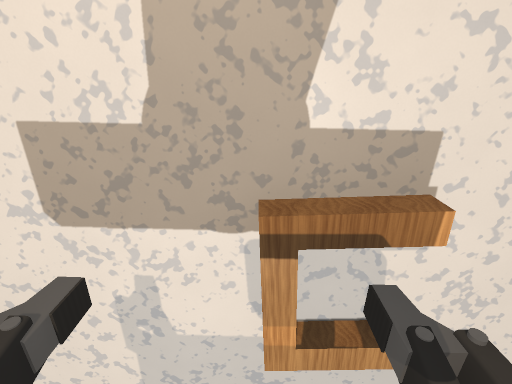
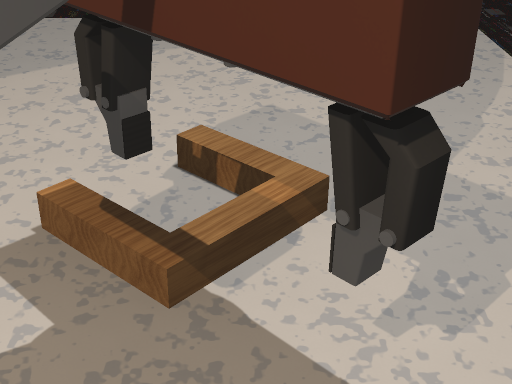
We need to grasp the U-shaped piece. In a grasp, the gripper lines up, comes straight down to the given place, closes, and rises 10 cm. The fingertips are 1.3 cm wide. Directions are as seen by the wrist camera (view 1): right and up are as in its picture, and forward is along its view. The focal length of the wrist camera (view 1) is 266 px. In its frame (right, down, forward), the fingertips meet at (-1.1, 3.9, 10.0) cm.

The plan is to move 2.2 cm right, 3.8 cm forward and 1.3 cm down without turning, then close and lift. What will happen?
It's held firmly, and lifts cleanly.

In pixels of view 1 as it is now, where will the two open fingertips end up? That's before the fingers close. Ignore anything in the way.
(177, 288) and (378, 293)
